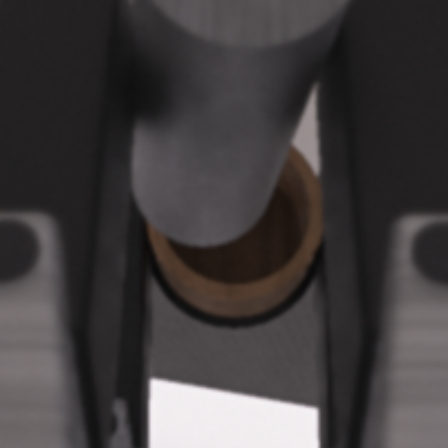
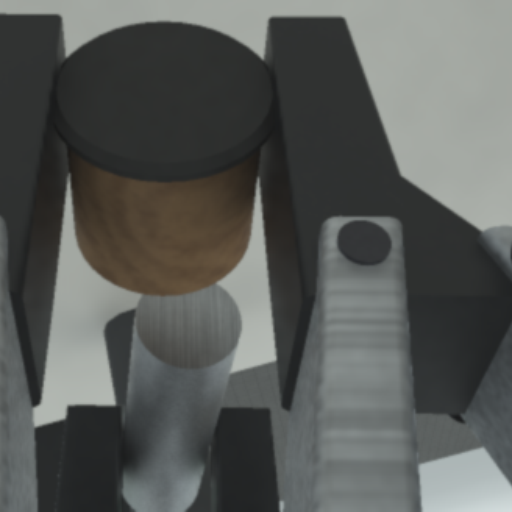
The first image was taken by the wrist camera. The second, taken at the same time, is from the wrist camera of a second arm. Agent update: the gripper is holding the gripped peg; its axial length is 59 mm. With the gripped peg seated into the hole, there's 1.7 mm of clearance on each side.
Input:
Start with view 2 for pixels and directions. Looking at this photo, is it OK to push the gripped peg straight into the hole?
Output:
Not yet. Tilt the gripped peg's rear end 4 degrees right and 3 degrees closer to the camera, pivoting on its leading end. Move the gripped peg 4 mm left. Then guide it straight in.
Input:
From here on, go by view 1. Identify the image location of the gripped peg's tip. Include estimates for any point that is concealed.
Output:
x=202, y=177
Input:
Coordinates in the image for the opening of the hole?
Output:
x=235, y=209
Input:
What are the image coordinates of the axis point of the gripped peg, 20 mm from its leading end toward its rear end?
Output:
x=213, y=121
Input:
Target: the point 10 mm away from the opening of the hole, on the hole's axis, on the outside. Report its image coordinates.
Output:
x=236, y=194
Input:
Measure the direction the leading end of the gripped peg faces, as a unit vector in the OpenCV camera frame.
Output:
[-0.07, 0.30, 0.95]
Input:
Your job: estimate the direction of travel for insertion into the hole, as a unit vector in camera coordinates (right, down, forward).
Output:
[0.00, 0.24, 0.97]
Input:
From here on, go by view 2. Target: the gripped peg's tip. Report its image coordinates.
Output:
x=188, y=319
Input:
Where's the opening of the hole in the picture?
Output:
x=162, y=225
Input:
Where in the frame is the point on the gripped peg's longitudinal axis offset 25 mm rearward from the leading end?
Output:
x=174, y=397
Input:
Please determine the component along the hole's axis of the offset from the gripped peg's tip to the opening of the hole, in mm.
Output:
21
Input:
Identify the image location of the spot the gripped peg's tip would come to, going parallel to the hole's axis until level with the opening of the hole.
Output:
x=192, y=227
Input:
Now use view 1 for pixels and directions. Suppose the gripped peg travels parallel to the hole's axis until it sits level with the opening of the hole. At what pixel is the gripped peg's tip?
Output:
x=205, y=211
